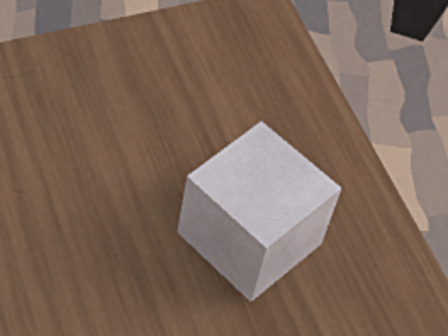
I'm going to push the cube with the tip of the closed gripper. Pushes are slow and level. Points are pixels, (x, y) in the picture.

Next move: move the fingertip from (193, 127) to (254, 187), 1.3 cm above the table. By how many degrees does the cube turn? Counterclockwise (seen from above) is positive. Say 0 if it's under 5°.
-12
